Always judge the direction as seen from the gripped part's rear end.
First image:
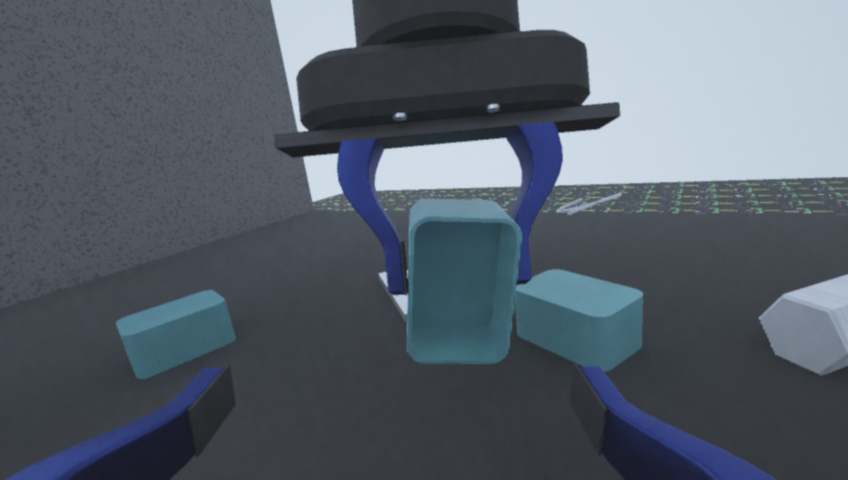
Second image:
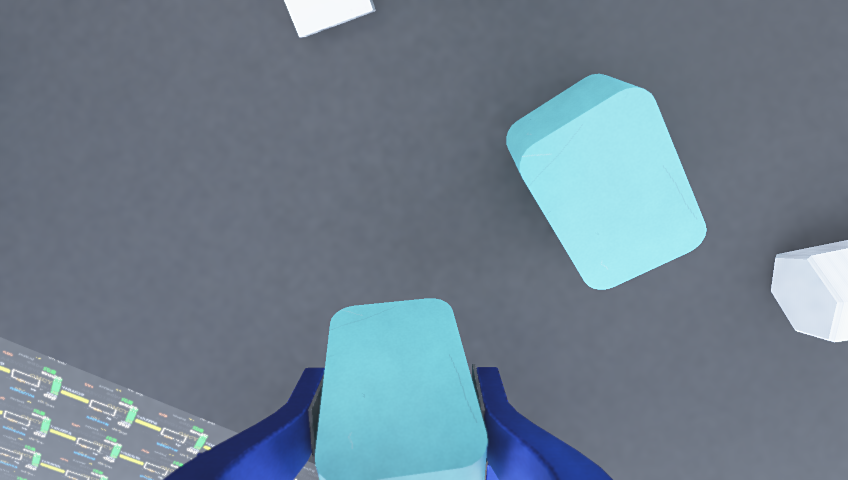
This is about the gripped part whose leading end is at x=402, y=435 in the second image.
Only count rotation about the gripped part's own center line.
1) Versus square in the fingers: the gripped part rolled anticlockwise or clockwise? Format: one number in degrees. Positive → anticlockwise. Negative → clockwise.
7.1
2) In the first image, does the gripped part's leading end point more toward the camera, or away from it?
toward
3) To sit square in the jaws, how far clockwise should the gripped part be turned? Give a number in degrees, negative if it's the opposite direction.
7.1
